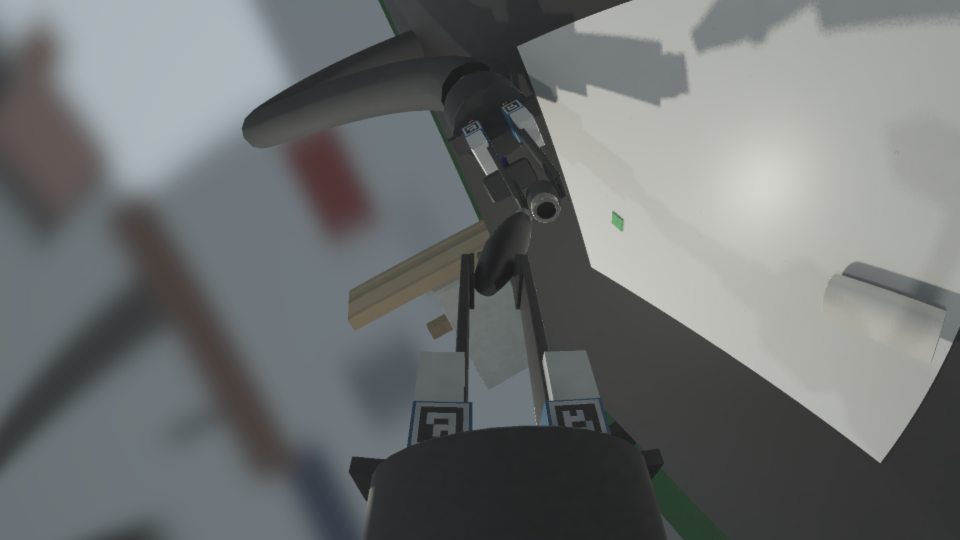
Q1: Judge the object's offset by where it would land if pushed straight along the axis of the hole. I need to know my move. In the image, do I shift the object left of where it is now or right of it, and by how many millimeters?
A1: Right of it, 14 mm
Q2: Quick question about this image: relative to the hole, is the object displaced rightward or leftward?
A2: It's displaced leftward.
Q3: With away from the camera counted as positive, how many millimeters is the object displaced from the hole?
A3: -5 mm
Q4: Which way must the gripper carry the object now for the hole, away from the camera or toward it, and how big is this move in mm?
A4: Away from the camera, 5 mm.
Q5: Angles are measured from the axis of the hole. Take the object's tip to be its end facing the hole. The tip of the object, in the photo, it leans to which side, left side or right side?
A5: right
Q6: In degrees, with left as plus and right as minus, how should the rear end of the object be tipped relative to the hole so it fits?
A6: -21°
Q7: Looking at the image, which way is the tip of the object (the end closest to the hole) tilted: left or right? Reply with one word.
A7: right
